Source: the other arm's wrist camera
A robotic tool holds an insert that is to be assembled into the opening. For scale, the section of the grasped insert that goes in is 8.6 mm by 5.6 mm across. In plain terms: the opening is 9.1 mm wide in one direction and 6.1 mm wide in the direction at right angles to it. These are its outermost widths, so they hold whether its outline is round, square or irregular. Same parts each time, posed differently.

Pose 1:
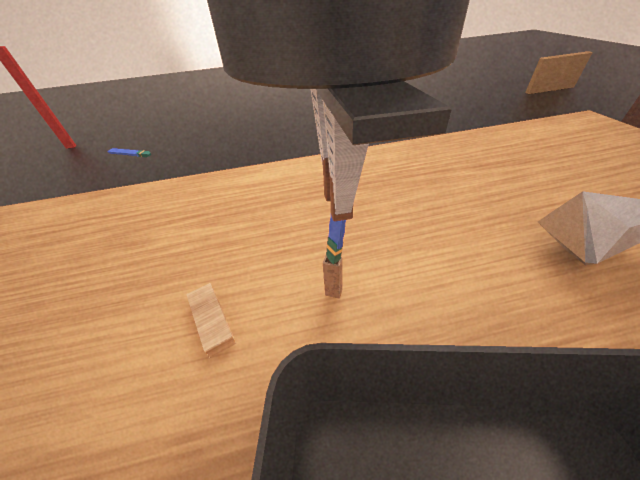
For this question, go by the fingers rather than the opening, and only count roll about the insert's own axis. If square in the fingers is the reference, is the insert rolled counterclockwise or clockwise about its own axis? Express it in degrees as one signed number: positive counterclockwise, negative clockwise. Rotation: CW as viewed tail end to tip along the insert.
27

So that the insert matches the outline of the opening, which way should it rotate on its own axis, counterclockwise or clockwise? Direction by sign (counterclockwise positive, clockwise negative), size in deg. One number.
37
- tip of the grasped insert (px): (332, 261)
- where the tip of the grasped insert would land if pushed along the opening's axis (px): (332, 261)
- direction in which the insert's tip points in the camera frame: [-0.05, 0.70, 0.71]

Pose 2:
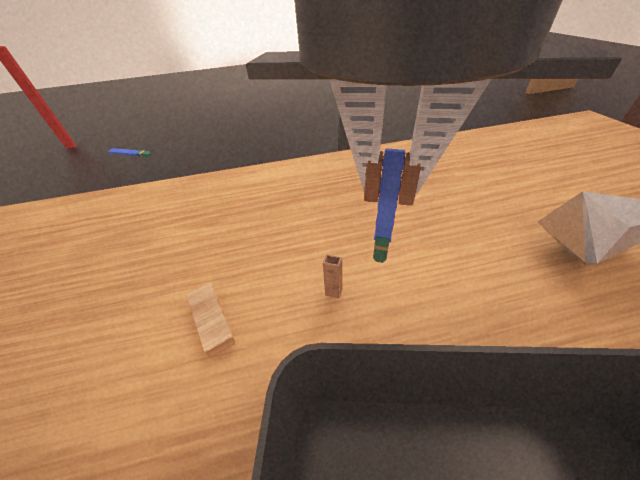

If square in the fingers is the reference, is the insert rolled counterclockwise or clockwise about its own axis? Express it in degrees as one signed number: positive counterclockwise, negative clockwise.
-4

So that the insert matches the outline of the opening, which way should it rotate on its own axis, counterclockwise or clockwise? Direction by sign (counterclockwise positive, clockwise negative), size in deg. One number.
0
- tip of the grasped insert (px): (379, 260)
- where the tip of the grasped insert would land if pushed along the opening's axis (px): (379, 261)
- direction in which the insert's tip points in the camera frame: [0.02, 0.80, 0.60]

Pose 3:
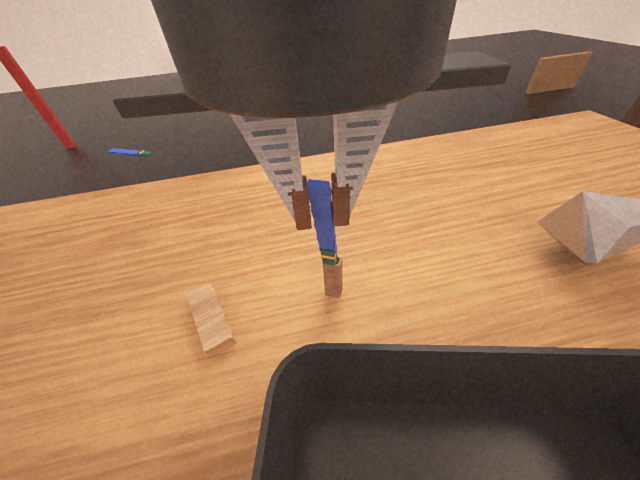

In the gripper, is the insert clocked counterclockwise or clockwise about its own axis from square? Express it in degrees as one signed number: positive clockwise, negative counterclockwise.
19

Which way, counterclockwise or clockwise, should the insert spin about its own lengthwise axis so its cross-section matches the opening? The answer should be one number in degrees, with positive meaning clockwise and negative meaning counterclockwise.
2
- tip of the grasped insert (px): (330, 263)
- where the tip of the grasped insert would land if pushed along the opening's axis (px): (330, 264)
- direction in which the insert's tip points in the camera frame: [0.11, 0.55, 0.83]

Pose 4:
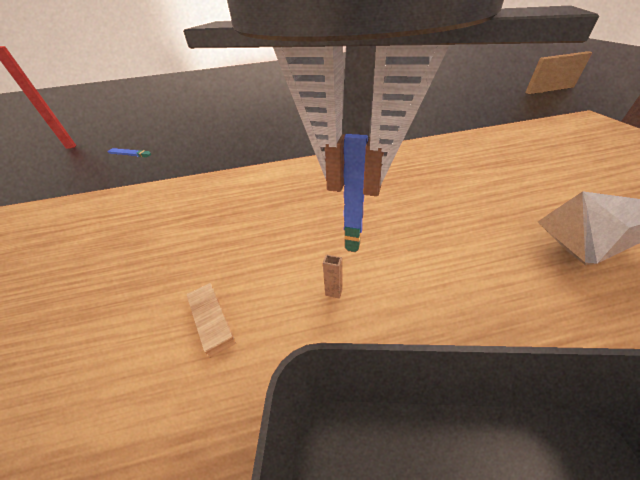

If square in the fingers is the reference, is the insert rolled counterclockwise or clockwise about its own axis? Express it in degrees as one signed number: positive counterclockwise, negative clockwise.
0

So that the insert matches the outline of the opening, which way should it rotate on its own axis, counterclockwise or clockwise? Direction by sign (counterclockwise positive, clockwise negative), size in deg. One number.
0
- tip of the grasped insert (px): (352, 250)
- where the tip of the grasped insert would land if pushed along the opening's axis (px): (351, 263)
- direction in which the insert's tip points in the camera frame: [0.06, 0.71, 0.70]

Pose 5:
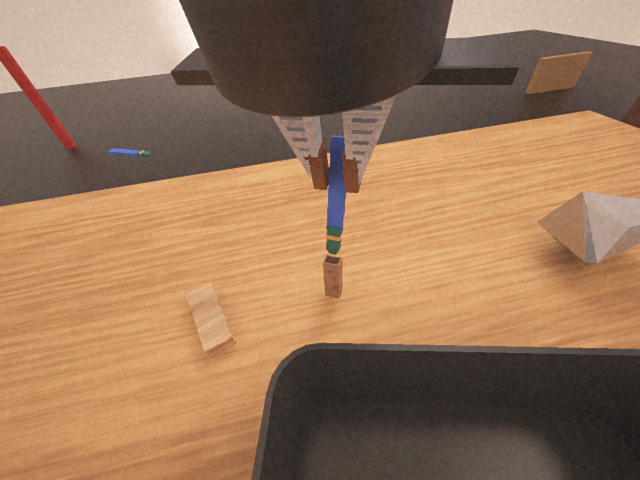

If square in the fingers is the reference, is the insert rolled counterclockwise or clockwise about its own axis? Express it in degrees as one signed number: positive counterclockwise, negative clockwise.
-1

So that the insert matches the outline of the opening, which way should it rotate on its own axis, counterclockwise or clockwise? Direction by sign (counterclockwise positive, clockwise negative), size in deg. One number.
1
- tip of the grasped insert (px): (333, 253)
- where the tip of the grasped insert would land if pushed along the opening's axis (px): (333, 258)
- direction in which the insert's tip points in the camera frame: [-0.03, 0.87, 0.50]

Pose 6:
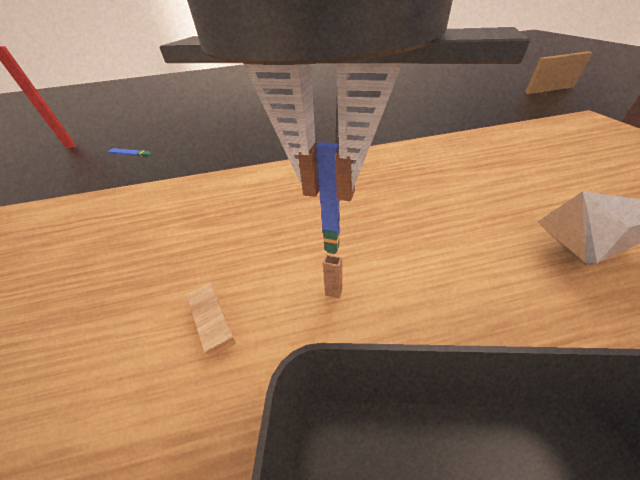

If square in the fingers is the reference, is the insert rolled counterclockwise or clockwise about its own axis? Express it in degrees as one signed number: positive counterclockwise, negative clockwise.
0

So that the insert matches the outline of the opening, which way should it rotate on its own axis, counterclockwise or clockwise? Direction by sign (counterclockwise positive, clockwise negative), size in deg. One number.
0
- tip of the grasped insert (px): (332, 252)
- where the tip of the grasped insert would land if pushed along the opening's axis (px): (332, 260)
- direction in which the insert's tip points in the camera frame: [0.06, 0.71, 0.70]

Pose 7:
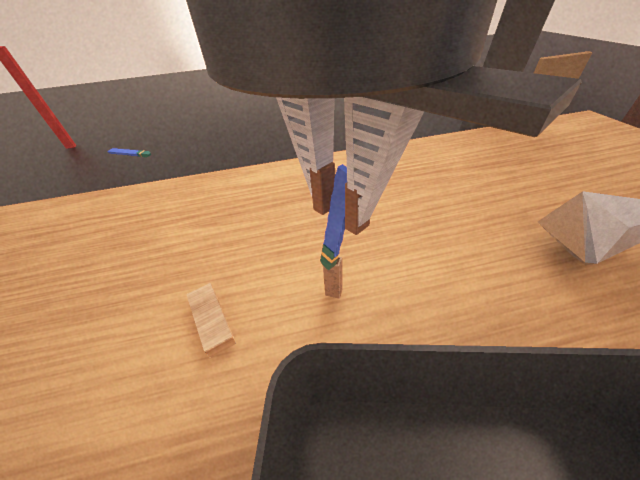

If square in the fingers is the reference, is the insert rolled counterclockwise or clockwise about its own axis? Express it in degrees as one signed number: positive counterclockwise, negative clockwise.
0

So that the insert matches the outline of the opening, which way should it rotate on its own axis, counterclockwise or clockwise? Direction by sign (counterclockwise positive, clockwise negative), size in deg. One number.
29
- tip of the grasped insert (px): (327, 266)
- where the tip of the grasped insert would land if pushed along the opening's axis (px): (327, 271)
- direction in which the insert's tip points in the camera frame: [-0.11, 0.64, 0.76]

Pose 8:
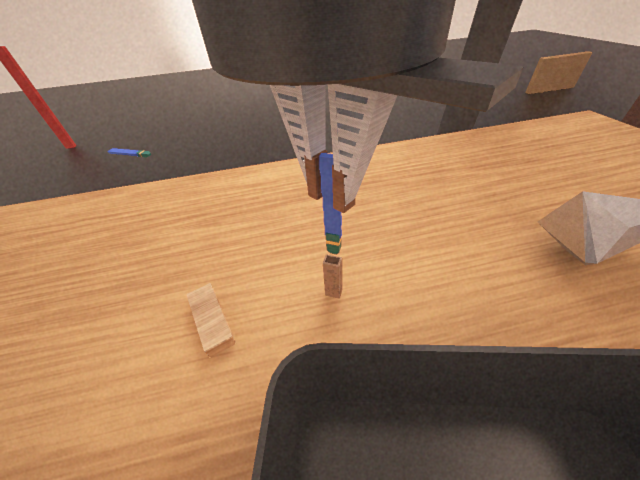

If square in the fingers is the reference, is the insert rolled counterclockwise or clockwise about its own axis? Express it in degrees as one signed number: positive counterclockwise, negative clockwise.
25

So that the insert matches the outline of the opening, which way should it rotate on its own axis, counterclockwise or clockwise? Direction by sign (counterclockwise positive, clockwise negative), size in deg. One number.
1
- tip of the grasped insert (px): (334, 252)
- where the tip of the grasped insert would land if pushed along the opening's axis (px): (334, 255)
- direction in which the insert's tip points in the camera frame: [0.06, 0.66, 0.75]
